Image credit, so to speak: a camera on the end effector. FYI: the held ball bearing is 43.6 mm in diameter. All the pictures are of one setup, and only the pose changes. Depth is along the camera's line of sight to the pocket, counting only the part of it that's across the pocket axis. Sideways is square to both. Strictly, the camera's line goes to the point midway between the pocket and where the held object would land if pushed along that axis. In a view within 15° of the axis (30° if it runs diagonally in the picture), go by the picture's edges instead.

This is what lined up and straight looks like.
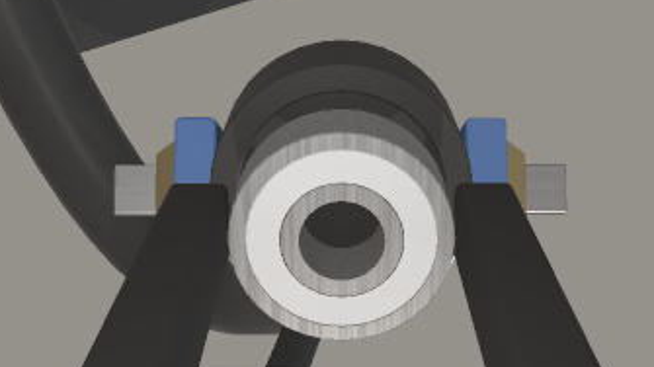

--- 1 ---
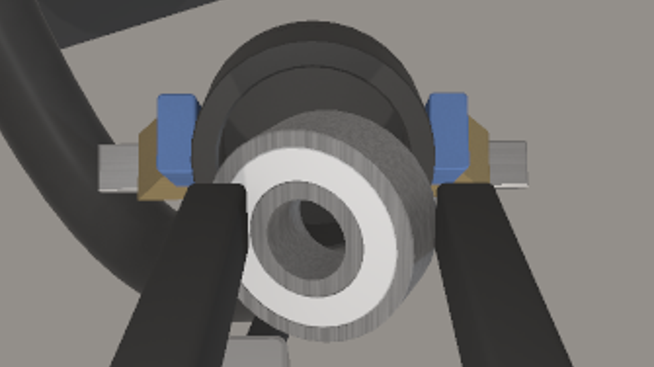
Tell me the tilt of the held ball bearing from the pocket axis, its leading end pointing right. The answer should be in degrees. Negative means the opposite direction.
+23.9

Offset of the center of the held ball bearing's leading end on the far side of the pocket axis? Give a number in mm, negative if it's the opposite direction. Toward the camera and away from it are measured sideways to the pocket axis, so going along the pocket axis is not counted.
+1.7

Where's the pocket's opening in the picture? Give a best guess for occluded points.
(313, 161)

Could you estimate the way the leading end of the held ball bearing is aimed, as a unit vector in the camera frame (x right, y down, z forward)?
[0.36, -0.35, 0.87]

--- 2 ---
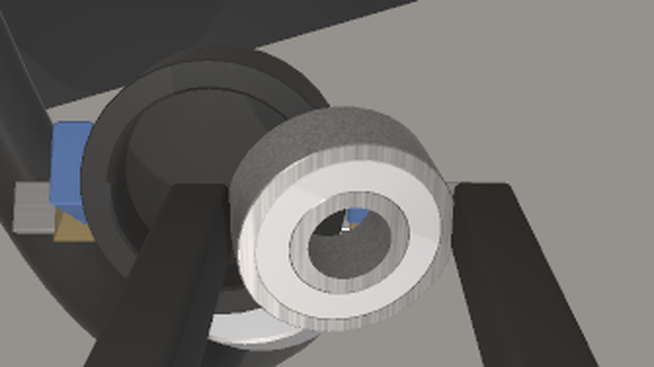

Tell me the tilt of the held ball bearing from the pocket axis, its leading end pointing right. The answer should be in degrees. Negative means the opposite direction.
-16.4

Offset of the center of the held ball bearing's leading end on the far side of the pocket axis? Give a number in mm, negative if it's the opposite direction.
-7.0

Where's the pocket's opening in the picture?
(214, 193)

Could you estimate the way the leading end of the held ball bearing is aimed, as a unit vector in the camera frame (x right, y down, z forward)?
[-0.24, -0.55, 0.80]

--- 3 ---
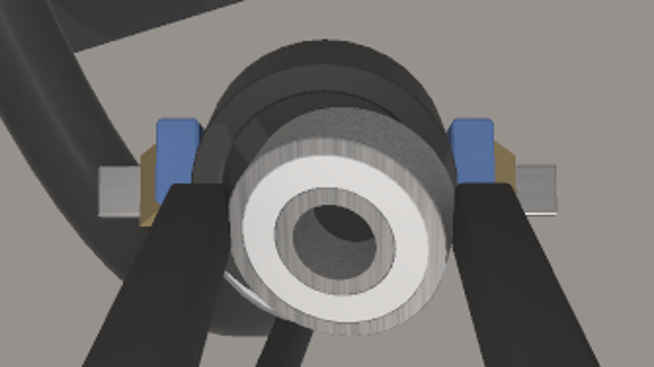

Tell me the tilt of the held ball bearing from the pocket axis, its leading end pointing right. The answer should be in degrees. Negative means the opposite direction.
+13.0

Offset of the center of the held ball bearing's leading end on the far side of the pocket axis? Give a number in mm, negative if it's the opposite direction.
-0.4

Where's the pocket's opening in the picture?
(325, 195)

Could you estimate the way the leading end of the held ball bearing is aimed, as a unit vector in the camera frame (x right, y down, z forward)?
[0.20, -0.48, 0.85]

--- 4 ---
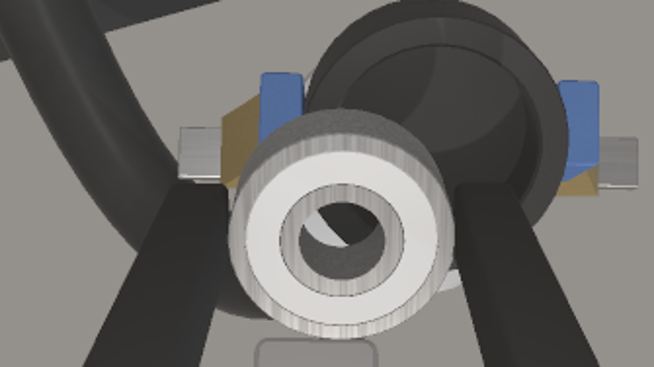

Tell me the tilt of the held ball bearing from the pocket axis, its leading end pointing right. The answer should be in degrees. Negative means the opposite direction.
-0.7

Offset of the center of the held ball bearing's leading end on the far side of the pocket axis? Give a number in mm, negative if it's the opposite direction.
+6.8

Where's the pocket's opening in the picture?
(434, 151)

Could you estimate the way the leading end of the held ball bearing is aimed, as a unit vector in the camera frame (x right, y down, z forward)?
[-0.04, -0.41, 0.91]

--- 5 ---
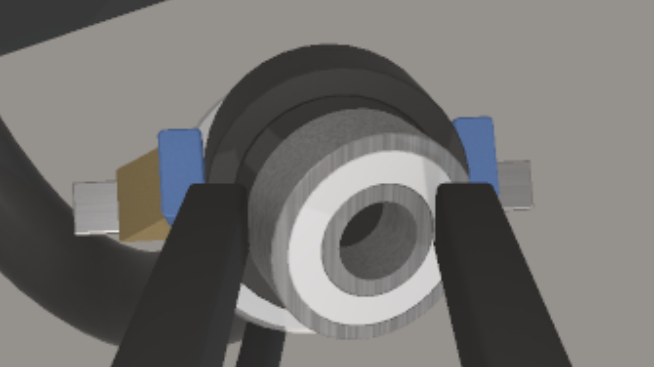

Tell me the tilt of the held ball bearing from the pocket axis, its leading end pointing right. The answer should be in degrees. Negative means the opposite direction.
-12.8

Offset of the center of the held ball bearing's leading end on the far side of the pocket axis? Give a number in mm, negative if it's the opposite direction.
-0.2

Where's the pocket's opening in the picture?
(340, 199)

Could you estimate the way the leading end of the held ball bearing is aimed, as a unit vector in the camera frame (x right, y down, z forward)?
[-0.41, -0.40, 0.82]

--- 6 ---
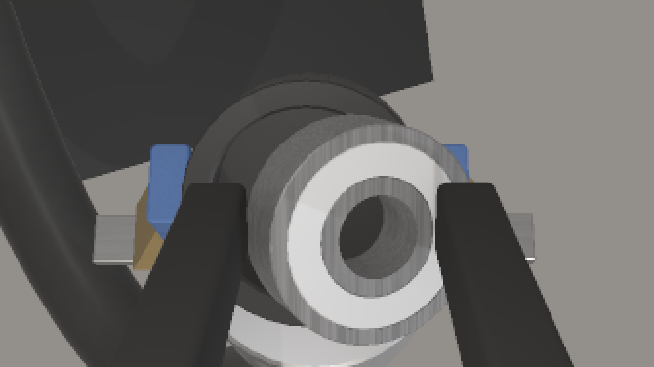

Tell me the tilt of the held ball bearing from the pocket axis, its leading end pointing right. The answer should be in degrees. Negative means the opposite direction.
-22.8

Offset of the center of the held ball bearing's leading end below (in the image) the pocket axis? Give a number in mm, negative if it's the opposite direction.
-1.1

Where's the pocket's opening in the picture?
(307, 207)

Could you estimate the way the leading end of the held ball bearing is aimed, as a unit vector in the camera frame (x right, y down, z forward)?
[-0.41, -0.22, 0.88]

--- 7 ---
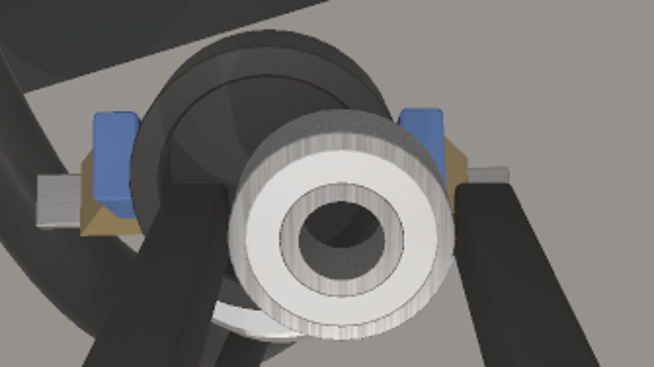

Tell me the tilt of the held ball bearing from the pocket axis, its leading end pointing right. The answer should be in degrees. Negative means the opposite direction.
+2.8

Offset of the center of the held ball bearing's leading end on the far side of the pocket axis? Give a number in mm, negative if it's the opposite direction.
+5.6

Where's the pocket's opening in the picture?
(270, 185)

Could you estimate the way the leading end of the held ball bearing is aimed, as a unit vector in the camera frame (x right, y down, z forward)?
[-0.02, -0.39, 0.92]
